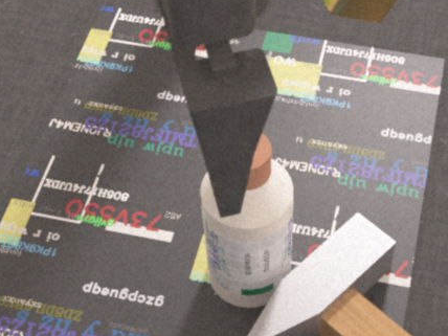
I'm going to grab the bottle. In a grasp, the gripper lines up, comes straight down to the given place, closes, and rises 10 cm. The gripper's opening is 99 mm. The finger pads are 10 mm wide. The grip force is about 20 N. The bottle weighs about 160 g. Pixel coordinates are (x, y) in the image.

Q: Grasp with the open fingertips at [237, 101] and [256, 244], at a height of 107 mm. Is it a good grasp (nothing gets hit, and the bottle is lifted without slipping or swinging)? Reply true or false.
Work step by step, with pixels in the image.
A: Way in: clear.
The fingers overlap it by 19 mm from their tips.
Width at the pads: 27 mm
Once gripped, the pads press on it head-on.
Weight: about 160 g
Center of mass: [248, 224], 0 mm horizontally from the middle of where it's gripped
The pads can hold that.
Answer: true
